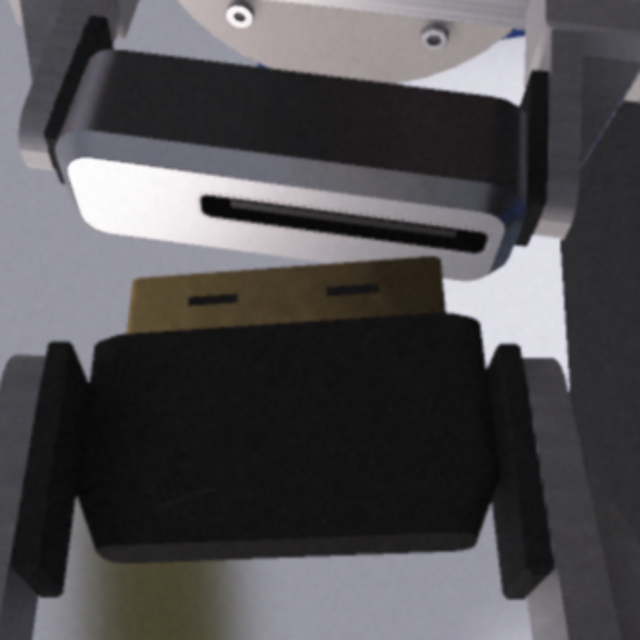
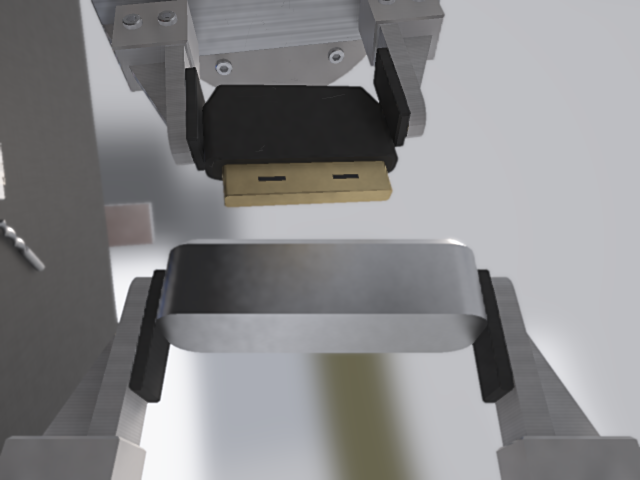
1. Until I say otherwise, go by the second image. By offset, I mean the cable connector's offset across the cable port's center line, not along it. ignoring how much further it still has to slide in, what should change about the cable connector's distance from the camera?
make it farther
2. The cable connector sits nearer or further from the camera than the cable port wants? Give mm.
Nearer, 4.2 mm.
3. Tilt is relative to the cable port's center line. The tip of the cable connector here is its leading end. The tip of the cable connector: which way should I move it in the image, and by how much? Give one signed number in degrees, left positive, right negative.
9°
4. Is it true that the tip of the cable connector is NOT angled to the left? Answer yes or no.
yes
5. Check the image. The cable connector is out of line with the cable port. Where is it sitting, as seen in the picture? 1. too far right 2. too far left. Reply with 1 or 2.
1
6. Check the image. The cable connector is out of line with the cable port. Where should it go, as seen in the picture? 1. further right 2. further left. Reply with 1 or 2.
2
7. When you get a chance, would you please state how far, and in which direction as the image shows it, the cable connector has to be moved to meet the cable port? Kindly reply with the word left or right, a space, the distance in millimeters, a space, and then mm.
left 4.9 mm
